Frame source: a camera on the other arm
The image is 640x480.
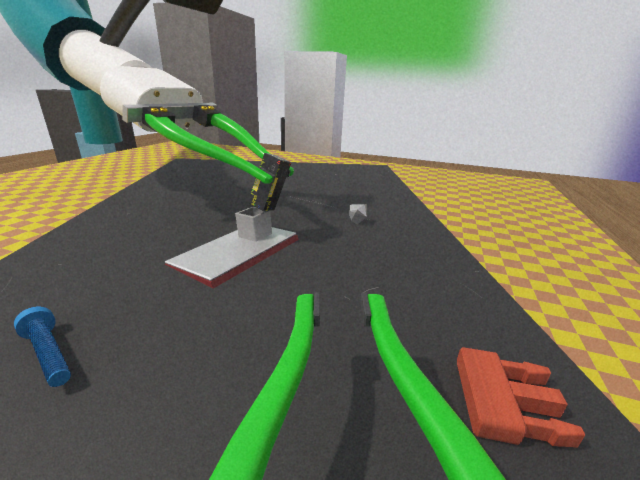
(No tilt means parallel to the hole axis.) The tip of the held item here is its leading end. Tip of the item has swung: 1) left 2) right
1
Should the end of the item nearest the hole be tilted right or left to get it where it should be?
right
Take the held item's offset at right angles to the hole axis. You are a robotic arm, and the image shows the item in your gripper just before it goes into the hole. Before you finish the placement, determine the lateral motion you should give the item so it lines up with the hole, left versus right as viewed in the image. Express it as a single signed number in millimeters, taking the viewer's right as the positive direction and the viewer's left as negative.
-7.0 mm
